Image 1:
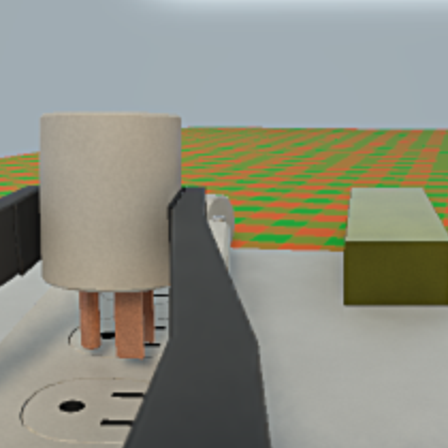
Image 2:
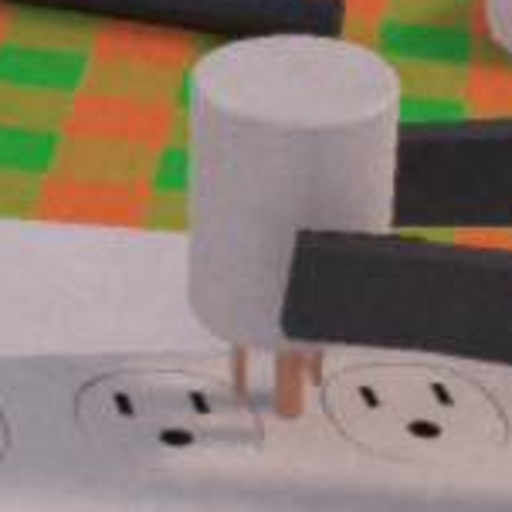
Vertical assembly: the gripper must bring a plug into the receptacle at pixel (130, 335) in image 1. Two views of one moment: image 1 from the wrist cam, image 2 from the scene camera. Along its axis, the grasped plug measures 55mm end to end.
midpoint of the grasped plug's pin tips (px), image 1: [115, 348]
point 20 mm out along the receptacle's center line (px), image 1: [125, 262]
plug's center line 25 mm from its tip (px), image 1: [111, 244]
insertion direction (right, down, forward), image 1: [0.01, 1.00, 0.06]
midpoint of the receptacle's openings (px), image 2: [168, 419]
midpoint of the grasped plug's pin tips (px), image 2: [281, 396]
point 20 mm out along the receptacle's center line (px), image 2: [180, 308]
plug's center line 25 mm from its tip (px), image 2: [286, 257]
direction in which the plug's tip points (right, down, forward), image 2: [0.02, 0.78, 0.63]
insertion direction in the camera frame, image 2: [-0.07, 0.78, 0.62]
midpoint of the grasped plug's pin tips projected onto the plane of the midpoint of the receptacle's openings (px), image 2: [278, 417]
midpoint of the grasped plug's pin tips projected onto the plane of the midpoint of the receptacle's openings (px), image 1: [116, 363]
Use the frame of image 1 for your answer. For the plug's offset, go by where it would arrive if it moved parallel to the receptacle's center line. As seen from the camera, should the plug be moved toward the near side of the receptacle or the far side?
far
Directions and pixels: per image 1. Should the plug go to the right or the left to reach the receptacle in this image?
The right
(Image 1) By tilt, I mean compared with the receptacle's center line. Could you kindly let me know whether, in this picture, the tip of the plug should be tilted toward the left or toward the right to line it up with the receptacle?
The tip should be tilted toward the right.
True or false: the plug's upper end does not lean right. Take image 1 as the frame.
false
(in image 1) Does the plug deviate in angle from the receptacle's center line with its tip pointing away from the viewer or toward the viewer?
toward
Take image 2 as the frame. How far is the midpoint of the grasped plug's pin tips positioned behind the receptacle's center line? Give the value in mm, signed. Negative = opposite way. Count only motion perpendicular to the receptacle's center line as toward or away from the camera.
4.9
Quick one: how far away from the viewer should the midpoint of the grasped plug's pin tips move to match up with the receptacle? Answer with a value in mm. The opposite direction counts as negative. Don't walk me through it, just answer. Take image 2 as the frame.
-4.9
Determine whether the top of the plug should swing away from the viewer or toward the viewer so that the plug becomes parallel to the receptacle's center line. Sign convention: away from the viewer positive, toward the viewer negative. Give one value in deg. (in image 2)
1
